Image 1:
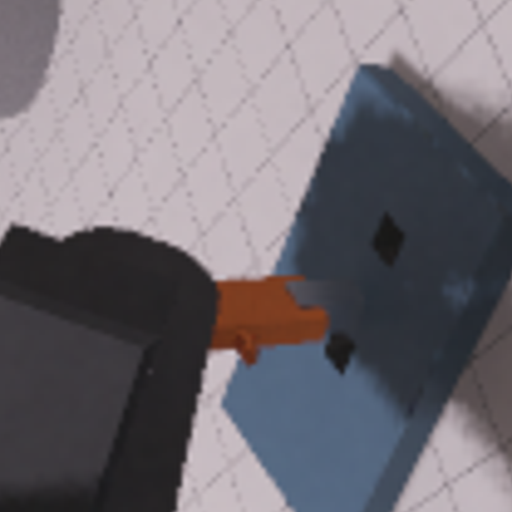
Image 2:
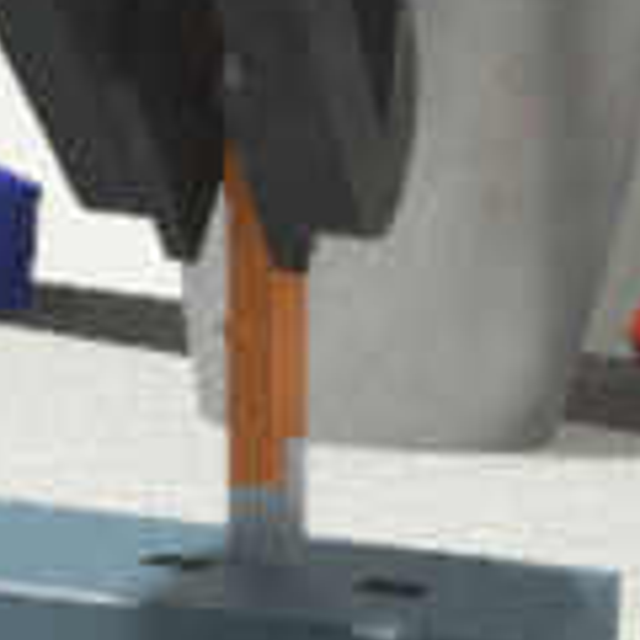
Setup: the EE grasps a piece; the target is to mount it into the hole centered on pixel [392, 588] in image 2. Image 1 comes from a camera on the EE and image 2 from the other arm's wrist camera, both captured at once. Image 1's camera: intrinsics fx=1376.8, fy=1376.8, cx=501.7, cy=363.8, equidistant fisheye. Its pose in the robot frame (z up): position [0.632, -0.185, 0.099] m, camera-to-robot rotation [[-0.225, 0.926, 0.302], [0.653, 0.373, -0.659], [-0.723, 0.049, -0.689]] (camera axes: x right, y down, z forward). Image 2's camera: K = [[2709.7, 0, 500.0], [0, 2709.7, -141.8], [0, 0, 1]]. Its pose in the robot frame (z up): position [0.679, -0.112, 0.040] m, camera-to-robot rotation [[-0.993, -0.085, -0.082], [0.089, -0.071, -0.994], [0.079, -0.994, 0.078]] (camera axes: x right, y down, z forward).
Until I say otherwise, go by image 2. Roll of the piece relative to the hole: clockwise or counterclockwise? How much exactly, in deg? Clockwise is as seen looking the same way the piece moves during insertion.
Hard to tell from this view: somewhere between 34° clockwise and 6° counterclockwise. A closer look or another angle would help.
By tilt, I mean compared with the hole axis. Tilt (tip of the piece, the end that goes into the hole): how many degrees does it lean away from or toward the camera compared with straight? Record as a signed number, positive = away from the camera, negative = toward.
-6°
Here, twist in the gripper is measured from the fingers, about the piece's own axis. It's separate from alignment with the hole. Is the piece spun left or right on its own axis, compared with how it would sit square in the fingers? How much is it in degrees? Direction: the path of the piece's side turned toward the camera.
Can't tell exactly from this view: probably between 24° left and 16° right. A closer look or another angle would help.
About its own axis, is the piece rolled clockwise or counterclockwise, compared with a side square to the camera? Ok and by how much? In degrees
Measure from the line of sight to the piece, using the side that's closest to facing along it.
Unclear from this view: probably between 33° clockwise and 7° counterclockwise. A closer look or another angle would help.
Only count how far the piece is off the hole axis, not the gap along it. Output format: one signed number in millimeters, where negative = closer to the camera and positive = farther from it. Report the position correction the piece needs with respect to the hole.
-2.5
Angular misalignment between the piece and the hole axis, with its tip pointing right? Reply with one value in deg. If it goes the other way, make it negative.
5
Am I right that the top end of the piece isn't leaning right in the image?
Yes
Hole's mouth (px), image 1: [388, 240]
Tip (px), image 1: [354, 304]
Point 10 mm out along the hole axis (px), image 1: [313, 239]
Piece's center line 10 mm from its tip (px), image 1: [274, 310]
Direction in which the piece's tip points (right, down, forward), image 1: [0.80, -0.09, 0.59]
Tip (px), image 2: [267, 564]
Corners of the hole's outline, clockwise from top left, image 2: [351, 590], [368, 578], [432, 586], [416, 598]
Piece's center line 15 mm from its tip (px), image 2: [267, 339]
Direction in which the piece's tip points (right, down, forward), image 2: [0.01, 0.99, -0.17]
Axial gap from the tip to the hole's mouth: 0.5 mm
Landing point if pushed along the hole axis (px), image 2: [266, 572]
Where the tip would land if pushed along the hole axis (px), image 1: [357, 304]
